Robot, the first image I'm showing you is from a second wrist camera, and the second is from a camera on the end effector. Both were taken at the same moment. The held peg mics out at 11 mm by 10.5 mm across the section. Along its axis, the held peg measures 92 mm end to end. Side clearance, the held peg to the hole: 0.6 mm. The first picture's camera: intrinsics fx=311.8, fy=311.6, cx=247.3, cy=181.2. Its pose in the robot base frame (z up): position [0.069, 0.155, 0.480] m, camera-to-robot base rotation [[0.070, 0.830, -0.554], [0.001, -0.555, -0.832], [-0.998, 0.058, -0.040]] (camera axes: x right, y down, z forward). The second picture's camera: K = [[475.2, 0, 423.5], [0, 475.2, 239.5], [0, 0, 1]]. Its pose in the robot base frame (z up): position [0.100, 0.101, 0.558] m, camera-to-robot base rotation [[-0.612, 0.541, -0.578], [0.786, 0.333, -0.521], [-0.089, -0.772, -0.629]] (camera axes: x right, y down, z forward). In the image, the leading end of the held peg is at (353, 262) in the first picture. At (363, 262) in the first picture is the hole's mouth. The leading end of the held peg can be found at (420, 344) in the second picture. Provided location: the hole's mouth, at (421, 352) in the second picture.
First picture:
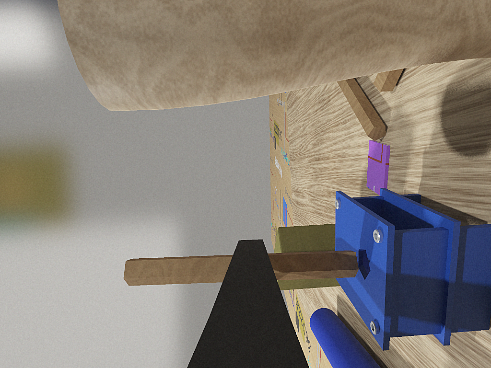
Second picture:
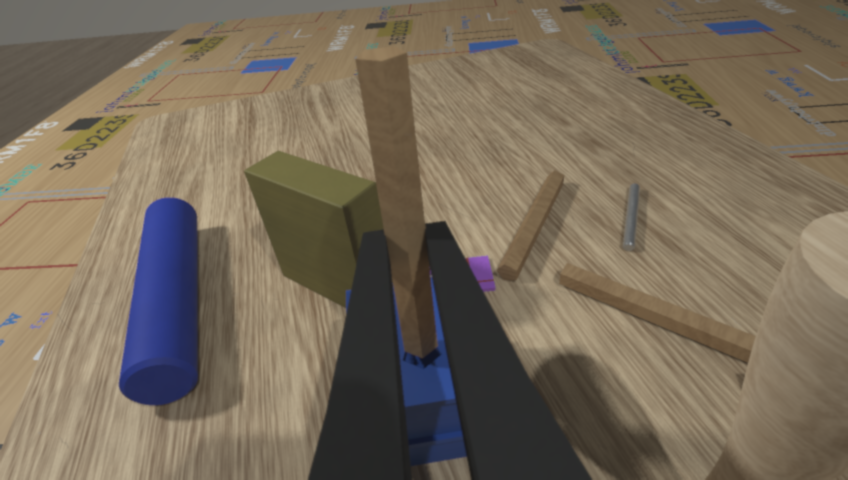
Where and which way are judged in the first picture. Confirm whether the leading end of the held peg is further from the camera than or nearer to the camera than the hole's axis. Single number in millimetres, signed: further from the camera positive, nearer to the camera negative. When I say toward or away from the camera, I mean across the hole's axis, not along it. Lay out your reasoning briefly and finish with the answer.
The first picture: tip at (353, 262), hole at (363, 262)
The second picture: tip at (420, 344), hole at (421, 352)
Let g be the gap along the axis, d the offset away from the first picture's camera, and s the offset downward in the first picture
s ≈ -0.2 mm
In the first picture it looks 3.5 mm out along the axis: 0.93 g + 0.36 d = 3.5
In the second picture it looks 2.5 mm out along the axis: 0.61 g + 0.7 d - 0.36 s = 2.5
Solving: g = 3.7 mm, d = 0.3 mm
=> 0.3
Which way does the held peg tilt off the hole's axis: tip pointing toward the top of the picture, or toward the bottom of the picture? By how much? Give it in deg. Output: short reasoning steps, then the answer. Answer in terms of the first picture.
Tip at (353, 262)
50 mm back along its center line: (231, 267)
If it were straight, that would be at (231, 271)
The difference has a component of 3.8 px toward the top of the picture
At about 2.56 px/mm, that's 3.8 / 2.56 = 1.5 mm
Its back end leans asin(1.5 / 50) = 2° that way, so its tip points toward the bottom of the picture
=> 2 degrees down
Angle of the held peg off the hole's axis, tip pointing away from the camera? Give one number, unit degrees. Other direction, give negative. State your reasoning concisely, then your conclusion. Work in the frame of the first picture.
If it were straight, the held peg would be seen about 70° from end-on
It's seen about 73° from end-on
Its back end leans 73 - 70 = 3° further from the camera, so its tip points nearer to the camera
=> -3
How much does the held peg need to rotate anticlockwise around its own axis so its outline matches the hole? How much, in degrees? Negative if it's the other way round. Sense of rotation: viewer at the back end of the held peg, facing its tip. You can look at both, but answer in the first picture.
0
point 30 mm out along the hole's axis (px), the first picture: (290, 267)
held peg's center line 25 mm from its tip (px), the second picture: (412, 287)
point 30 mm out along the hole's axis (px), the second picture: (412, 288)
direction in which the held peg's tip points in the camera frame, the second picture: [0.09, 0.80, 0.59]
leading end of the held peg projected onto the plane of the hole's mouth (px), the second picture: (421, 351)
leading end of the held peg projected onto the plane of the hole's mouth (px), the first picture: (362, 262)
